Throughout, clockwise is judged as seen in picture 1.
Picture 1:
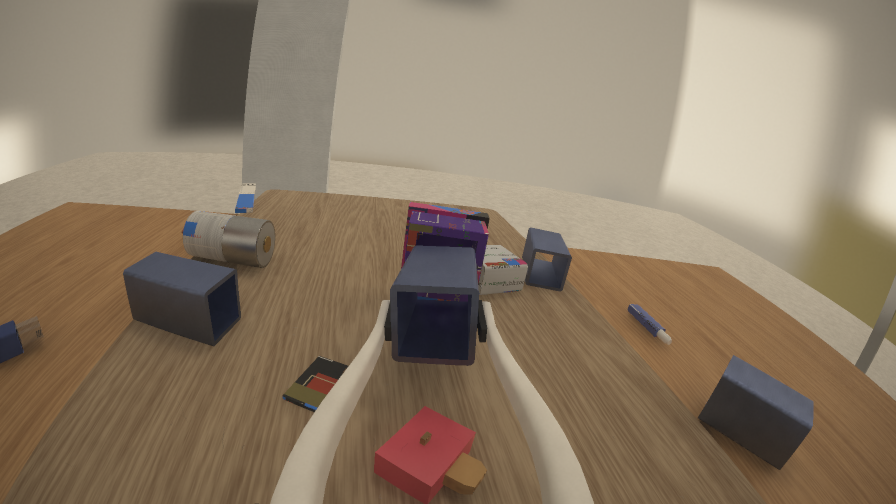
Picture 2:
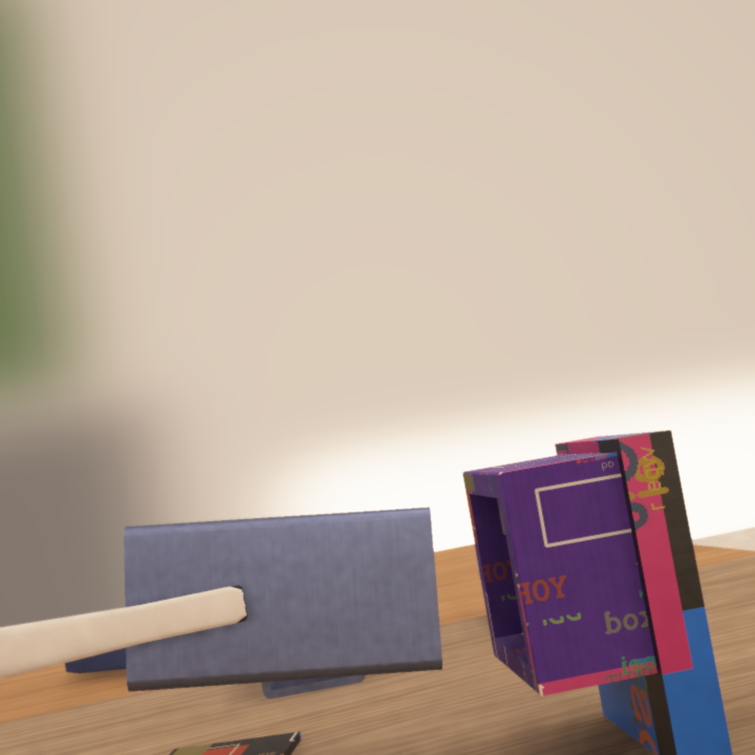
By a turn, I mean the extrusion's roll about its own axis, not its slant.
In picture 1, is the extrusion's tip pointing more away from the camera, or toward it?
away
